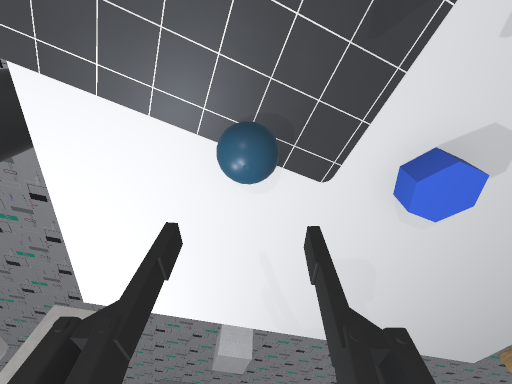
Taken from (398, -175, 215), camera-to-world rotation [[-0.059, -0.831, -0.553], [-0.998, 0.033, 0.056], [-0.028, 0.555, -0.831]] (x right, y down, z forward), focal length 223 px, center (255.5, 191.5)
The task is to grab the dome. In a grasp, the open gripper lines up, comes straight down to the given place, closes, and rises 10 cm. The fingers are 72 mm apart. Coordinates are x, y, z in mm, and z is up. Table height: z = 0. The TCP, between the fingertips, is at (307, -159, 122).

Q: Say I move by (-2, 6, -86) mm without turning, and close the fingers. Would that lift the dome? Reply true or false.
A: false
